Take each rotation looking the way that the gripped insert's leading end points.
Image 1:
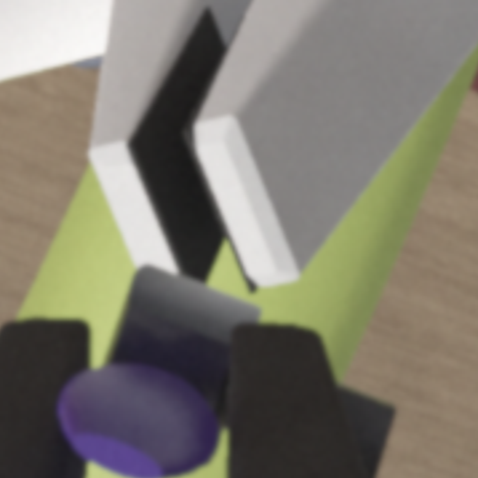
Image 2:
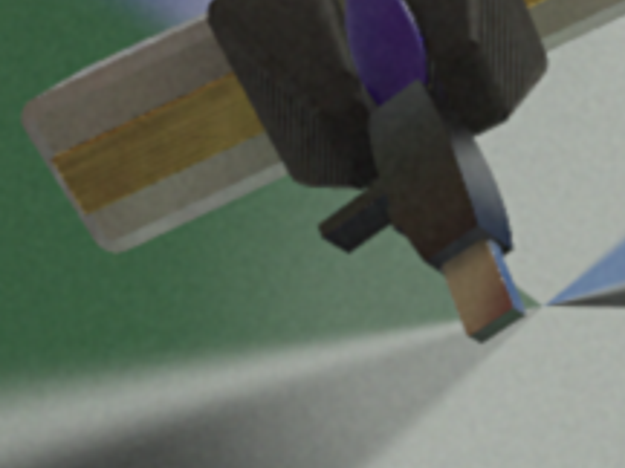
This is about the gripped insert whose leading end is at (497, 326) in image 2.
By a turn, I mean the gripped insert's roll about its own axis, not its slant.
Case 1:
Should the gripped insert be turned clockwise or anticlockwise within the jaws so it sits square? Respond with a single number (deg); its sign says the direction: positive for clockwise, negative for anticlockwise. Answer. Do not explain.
-18
